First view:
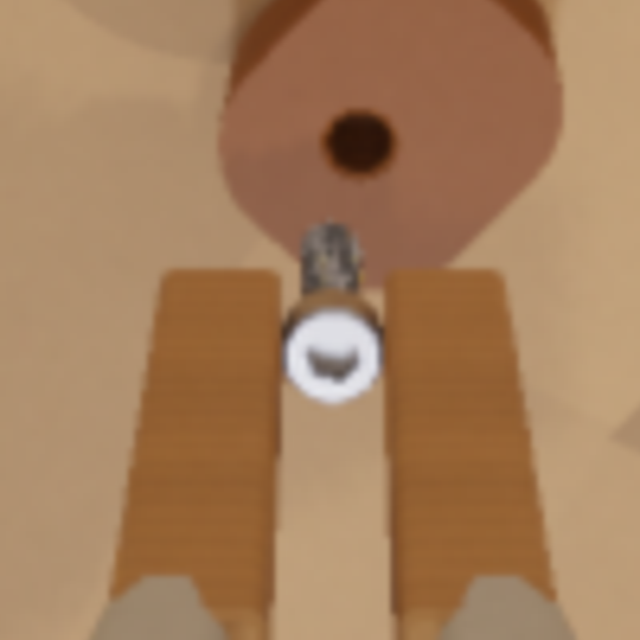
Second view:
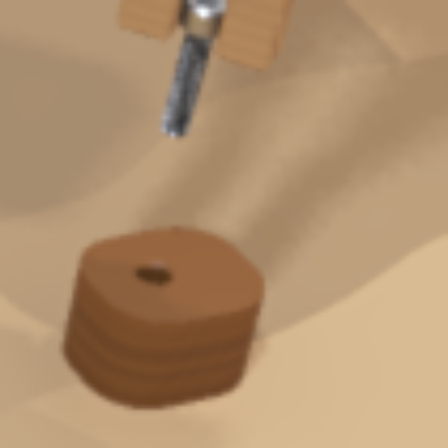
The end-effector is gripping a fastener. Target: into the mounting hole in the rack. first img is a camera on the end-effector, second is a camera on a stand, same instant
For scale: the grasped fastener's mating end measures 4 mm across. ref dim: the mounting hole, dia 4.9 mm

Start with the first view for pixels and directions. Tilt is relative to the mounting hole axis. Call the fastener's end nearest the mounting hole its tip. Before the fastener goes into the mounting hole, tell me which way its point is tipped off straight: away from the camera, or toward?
Away
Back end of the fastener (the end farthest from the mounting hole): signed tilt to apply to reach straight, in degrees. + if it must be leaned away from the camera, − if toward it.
2°
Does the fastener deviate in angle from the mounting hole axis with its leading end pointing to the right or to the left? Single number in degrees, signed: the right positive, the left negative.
-2
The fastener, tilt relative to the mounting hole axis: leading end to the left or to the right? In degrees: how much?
Left, 2 degrees
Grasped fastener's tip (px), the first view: (330, 248)
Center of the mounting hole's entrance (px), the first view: (359, 144)
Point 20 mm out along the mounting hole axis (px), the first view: (356, 246)
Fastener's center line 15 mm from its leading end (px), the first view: (332, 332)
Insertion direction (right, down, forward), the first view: [0.02, -0.41, 0.91]
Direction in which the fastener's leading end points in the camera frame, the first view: [-0.01, -0.37, 0.93]
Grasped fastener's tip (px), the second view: (174, 130)
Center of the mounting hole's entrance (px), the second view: (154, 272)
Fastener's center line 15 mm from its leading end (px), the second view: (200, 30)
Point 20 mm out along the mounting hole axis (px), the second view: (182, 147)
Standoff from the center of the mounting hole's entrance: 21.8 mm
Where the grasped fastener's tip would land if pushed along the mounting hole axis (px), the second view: (144, 267)
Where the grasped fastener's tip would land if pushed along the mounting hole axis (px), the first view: (336, 137)
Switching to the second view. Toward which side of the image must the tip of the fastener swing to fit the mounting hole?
Right
